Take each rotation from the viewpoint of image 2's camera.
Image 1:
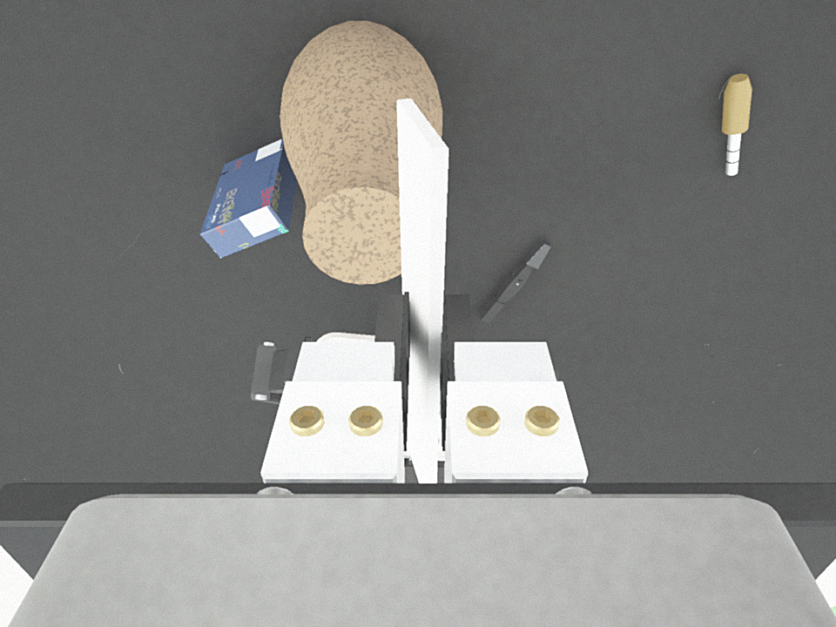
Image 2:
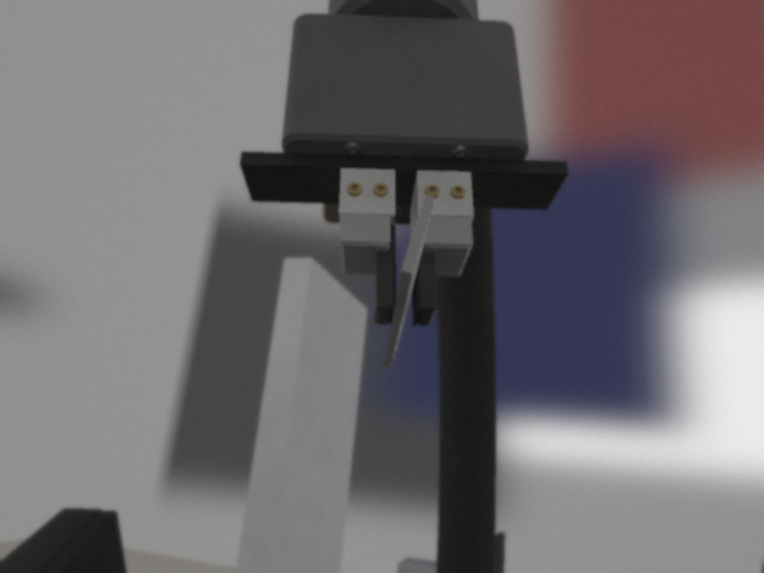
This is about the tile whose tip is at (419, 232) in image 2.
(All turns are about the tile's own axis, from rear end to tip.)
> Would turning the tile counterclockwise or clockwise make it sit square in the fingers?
Counterclockwise

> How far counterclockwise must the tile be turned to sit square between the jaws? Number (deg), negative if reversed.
16

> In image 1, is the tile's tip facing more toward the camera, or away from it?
Away
